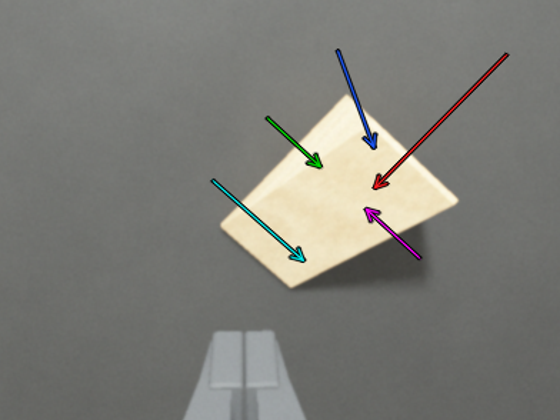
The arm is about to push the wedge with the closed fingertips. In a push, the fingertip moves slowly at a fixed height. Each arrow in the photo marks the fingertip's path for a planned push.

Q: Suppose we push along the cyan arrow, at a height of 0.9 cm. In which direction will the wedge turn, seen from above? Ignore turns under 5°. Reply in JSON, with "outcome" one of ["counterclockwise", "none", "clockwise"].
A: {"outcome": "counterclockwise"}
